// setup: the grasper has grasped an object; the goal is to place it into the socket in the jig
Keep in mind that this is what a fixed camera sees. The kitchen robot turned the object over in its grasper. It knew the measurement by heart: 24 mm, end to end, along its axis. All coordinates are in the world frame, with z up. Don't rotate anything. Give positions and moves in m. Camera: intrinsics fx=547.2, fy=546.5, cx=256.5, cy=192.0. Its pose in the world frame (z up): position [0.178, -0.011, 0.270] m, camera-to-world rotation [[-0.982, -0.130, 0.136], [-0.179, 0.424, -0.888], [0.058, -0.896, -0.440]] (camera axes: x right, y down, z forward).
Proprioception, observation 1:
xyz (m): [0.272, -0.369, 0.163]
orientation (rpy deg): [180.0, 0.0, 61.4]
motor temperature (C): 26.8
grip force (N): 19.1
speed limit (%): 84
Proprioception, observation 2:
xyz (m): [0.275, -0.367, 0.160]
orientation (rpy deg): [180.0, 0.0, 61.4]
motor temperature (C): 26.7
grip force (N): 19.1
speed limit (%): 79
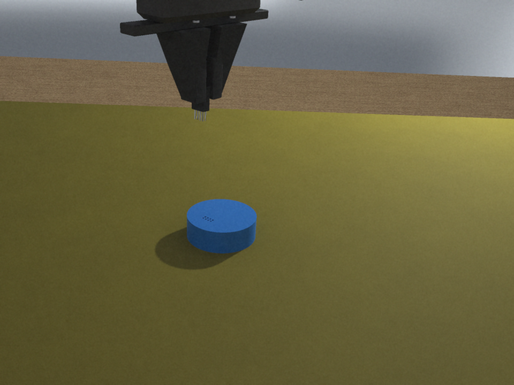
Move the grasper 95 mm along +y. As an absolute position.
[0.275, -0.272, 0.160]
